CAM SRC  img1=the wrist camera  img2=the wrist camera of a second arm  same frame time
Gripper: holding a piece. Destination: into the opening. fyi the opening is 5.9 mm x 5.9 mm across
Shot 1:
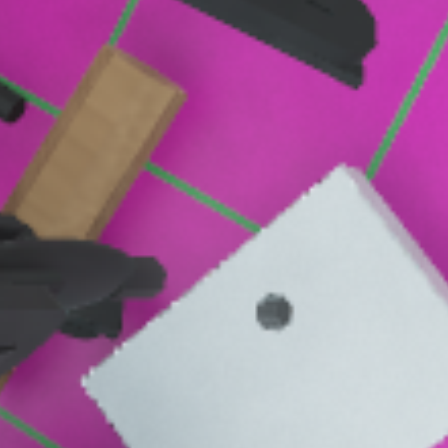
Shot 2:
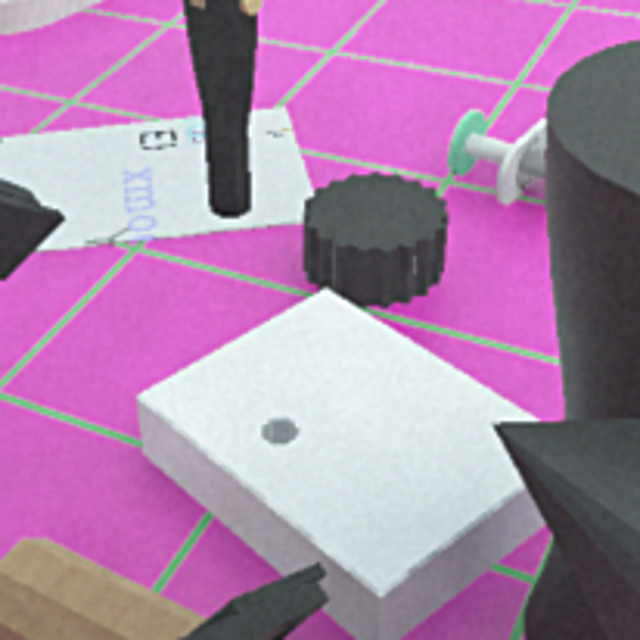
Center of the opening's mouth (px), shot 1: (273, 312)
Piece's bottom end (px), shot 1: (147, 277)
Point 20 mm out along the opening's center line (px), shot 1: (236, 315)
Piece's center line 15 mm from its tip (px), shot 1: (105, 277)
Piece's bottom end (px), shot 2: (230, 207)
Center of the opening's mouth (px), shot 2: (279, 430)
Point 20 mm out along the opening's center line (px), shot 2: (276, 334)
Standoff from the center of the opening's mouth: 45.9 mm
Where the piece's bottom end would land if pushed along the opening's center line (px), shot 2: (245, 452)
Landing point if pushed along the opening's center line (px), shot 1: (246, 276)
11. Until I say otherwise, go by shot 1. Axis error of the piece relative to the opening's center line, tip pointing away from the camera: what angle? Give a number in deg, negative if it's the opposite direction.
0.0
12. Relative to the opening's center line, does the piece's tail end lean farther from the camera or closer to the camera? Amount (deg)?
0.0°
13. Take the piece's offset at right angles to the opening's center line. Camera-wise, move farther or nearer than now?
Nearer
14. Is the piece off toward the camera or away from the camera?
away from the camera
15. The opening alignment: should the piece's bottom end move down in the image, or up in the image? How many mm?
6.0 mm down
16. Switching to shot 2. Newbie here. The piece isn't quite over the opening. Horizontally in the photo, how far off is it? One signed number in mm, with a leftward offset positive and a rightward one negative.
+5.7 mm
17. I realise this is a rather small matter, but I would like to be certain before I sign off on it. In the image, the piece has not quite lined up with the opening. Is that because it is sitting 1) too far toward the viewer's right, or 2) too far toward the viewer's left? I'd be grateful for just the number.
2
